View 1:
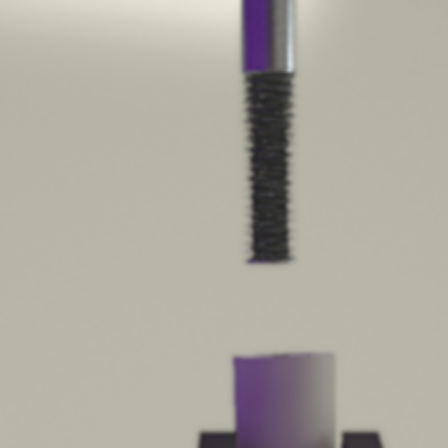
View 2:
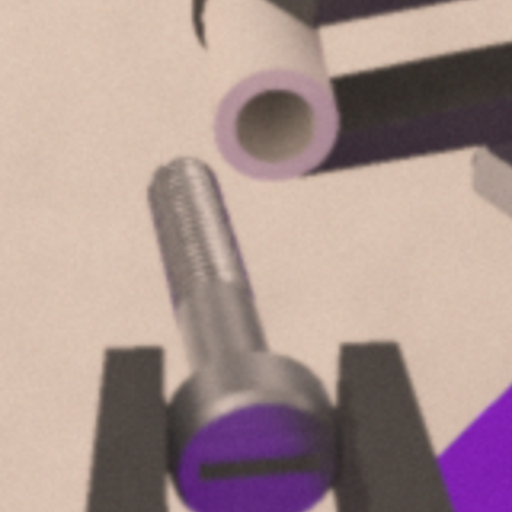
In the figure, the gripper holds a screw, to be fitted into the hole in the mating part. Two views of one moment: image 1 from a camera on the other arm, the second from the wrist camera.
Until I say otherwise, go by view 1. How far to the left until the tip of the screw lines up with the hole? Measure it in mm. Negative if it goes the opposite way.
-2
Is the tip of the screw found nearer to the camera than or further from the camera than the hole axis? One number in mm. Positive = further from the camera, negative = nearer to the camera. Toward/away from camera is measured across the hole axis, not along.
11
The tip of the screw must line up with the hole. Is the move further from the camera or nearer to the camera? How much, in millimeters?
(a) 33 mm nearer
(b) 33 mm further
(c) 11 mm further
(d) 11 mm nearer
d
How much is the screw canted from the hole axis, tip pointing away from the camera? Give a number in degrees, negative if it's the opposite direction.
6
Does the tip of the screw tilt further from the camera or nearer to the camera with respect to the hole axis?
further
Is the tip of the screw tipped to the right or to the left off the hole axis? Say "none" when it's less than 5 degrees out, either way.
none
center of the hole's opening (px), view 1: (284, 354)
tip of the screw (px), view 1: (270, 263)
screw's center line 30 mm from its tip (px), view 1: (268, 39)
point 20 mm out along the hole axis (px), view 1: (281, 203)
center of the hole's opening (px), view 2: (275, 126)
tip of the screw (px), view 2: (182, 187)
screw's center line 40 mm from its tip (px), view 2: (240, 400)
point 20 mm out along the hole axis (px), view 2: (288, 213)
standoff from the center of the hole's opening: 13 mm
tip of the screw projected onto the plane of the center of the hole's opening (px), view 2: (179, 134)
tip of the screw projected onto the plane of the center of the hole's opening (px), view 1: (271, 352)
